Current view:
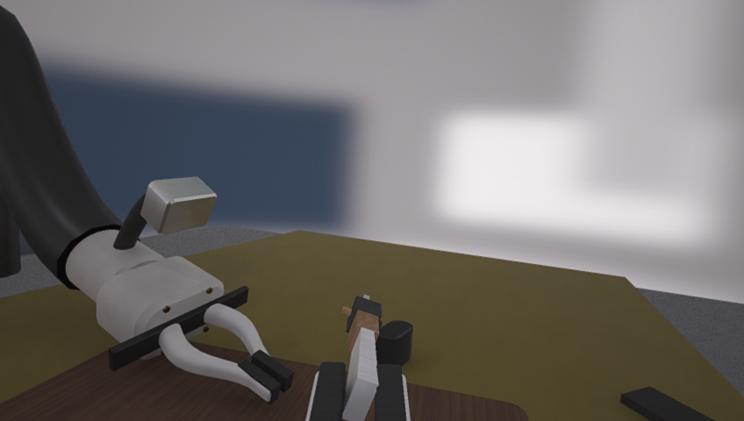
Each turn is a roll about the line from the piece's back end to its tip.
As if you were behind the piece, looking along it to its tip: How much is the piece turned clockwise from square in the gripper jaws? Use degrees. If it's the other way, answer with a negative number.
18.2
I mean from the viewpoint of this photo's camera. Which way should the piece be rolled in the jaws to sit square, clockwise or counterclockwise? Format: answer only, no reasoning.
Counterclockwise
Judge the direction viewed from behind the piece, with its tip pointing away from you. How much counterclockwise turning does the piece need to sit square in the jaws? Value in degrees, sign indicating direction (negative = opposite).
18.2
